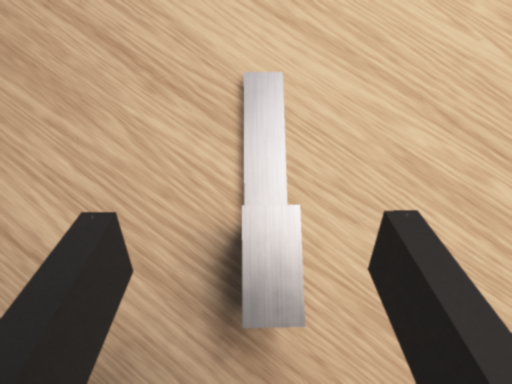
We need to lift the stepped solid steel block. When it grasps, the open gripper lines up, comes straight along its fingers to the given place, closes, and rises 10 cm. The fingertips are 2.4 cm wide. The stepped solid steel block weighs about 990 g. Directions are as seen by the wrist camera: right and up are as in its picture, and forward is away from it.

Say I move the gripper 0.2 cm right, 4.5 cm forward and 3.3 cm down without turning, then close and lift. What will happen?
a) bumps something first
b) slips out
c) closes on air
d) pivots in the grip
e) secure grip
d

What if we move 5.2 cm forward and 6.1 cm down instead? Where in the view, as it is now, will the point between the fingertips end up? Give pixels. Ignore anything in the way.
[252, 354]

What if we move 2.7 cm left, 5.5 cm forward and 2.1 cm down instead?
[196, 267]

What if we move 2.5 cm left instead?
[166, 241]

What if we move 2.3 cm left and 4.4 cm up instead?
[175, 95]

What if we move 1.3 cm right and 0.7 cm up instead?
[293, 218]

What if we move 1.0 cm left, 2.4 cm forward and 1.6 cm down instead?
[225, 274]

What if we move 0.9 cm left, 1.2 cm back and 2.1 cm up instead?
[214, 170]

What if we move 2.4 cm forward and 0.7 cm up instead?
[252, 213]
